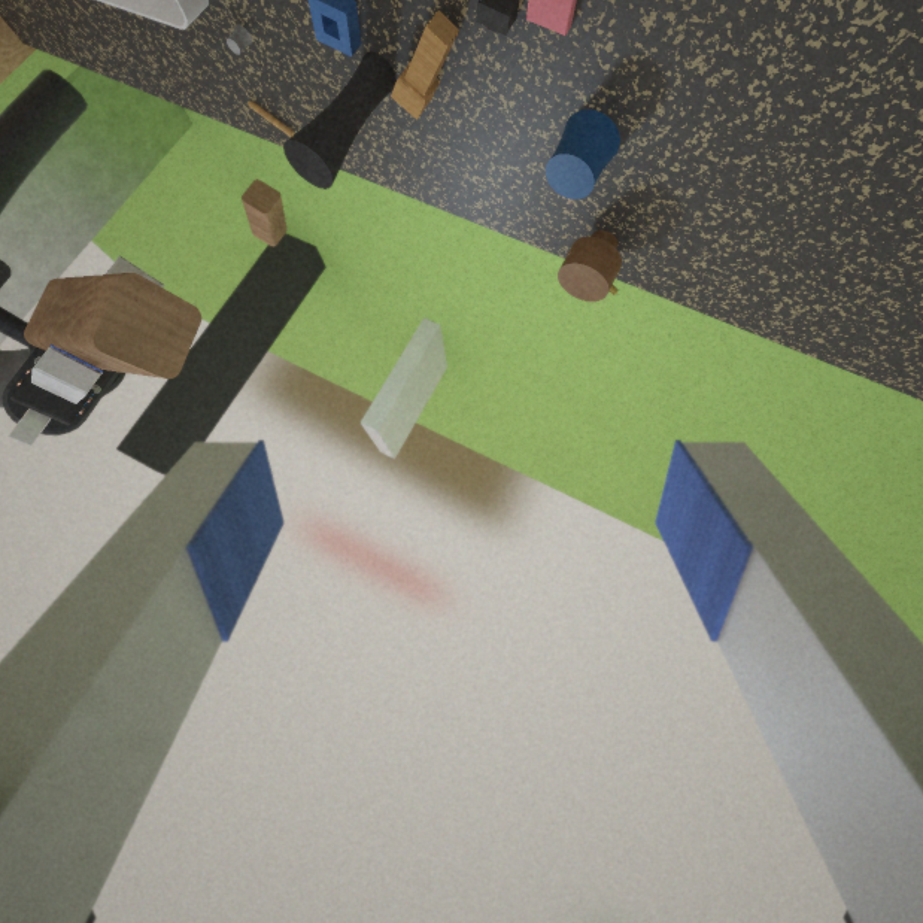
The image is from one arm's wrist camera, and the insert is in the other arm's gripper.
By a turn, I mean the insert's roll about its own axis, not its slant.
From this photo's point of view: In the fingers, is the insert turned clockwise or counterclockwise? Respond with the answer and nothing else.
counterclockwise

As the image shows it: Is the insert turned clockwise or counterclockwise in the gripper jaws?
counterclockwise

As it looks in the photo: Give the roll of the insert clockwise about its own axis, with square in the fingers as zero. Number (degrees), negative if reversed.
-10
